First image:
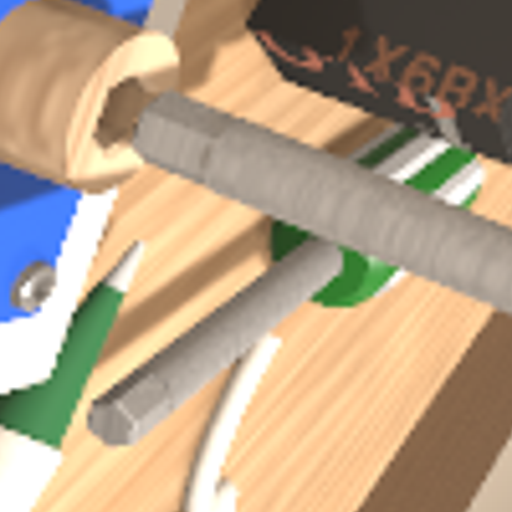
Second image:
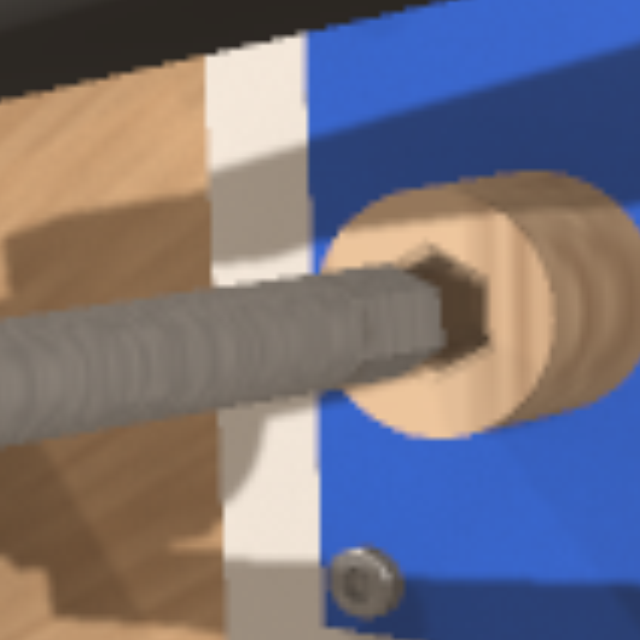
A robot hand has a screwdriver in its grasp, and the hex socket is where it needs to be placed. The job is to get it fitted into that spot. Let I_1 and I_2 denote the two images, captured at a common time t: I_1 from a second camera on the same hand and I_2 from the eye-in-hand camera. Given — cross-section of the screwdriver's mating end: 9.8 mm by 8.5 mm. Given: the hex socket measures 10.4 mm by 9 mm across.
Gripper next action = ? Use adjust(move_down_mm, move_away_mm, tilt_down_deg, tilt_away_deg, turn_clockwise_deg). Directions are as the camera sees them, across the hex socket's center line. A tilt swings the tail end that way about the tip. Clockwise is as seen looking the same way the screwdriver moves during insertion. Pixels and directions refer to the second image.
adjust(0.0, -0.1, 2, -1, 6)
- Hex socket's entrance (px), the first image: (125, 114)
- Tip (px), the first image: (152, 123)
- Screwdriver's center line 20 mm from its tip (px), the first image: (305, 186)
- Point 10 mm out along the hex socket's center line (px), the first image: (202, 143)
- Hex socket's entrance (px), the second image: (427, 314)
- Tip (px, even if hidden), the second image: (398, 320)
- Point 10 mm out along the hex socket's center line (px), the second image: (344, 331)
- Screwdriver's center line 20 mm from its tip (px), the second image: (221, 348)
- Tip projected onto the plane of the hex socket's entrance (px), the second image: (426, 314)
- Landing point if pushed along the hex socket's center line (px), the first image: (126, 114)
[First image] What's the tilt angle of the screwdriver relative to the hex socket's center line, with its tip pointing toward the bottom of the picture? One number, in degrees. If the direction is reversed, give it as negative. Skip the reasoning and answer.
-1.4
